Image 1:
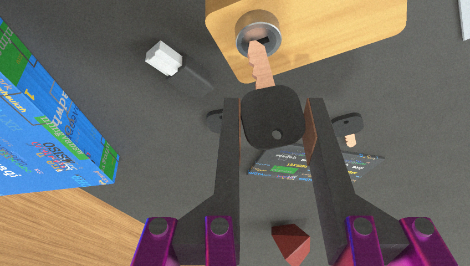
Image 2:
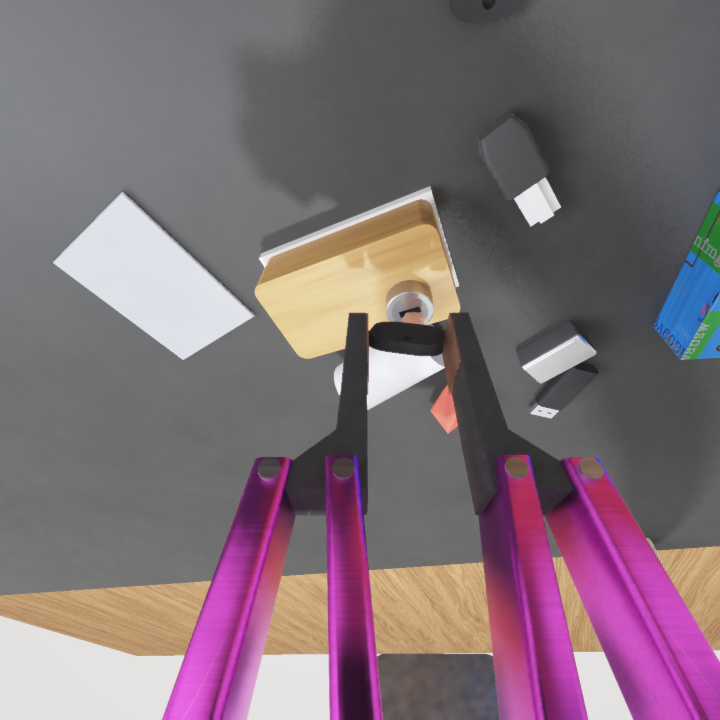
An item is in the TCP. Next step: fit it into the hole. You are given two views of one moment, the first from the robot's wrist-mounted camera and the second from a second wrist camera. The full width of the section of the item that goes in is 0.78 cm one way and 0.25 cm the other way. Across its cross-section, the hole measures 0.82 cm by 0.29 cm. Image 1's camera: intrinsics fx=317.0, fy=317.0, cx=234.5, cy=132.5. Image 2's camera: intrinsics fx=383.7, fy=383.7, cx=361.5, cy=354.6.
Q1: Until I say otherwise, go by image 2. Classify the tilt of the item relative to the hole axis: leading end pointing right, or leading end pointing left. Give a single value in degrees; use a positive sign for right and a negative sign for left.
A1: 7
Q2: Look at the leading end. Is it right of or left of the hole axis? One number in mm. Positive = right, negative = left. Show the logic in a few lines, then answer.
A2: Leading end at (416, 315), hole at (409, 312)
Gap along the axis ≈ 0.9 mm
Pushed straight in, it lands at (416, 314)
Its miss has a component of 6.5 px right
Scale that way ≈ 2.66 px/mm
Offset = 6.5 / 2.66 = 2.4 mm
=> 2.4
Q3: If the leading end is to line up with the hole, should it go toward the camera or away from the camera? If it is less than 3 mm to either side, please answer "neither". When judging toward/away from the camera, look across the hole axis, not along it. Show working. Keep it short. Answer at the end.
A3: Image 2: leading end at (416, 315), hole at (409, 312)
Image 1: leading end at (252, 42), hole at (258, 42)
Let g be the gap along the axis, d the offset away from image 2's camera, and s the offset to the right in image 2
s ≈ 2.4 mm
In image 2 it looks 1.5 mm out along the axis: 0.6 g + 0.8 d - 0.01 s = 1.5
In image 1 it looks -0.4 mm out along the axis: 0.64 g - 0.77 d - 0.01 s = -0.4
Solving: g = 0.9 mm, d = 1.2 mm
=> neither
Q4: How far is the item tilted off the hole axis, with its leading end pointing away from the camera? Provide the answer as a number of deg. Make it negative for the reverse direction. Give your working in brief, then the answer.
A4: Leading end at (416, 315)
30 mm back along its center line: (407, 336)
If it were straight, that would be at (422, 371)
The difference has a component of 29.5 px toward the camera
At about 2.33 px/mm, that's 29.5 / 2.33 = 12.7 mm
Its rear end leans asin(12.7 / 30) = 25° that way, so its leading end points away from the camera
=> 25
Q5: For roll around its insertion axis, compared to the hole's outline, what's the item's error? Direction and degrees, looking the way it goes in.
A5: Clockwise 23°
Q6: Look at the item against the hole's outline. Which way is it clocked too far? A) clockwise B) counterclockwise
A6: A
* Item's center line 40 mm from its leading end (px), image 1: (278, 141)
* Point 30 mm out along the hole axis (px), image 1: (266, 100)
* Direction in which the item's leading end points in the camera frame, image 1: [-0.23, -0.96, 0.18]
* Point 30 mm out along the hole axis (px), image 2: (414, 367)
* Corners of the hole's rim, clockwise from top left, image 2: (398, 312), (419, 306), (421, 311), (400, 318)
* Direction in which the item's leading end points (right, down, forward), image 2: [0.23, -0.31, 0.92]
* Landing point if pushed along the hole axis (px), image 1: (252, 40)
